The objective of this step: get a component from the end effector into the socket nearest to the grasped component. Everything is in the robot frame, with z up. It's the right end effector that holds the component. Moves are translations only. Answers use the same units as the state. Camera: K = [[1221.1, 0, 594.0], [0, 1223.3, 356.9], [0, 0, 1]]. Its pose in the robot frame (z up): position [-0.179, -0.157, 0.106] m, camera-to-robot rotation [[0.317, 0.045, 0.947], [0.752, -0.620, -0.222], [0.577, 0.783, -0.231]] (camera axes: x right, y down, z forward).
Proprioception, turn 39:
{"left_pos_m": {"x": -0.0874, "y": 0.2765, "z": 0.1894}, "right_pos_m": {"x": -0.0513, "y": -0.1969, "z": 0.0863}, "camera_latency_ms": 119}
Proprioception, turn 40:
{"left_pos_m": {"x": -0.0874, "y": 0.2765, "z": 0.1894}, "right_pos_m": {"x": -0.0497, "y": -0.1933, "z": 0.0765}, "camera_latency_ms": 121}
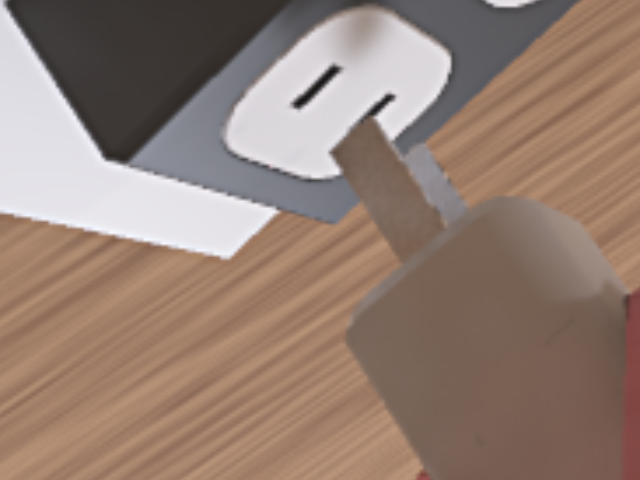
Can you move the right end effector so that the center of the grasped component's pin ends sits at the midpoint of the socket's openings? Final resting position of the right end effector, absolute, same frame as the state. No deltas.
{"x": -0.0486, "y": -0.1936, "z": 0.0689}
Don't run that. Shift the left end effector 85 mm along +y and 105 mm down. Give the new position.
{"x": -0.0874, "y": 0.3615, "z": 0.0844}
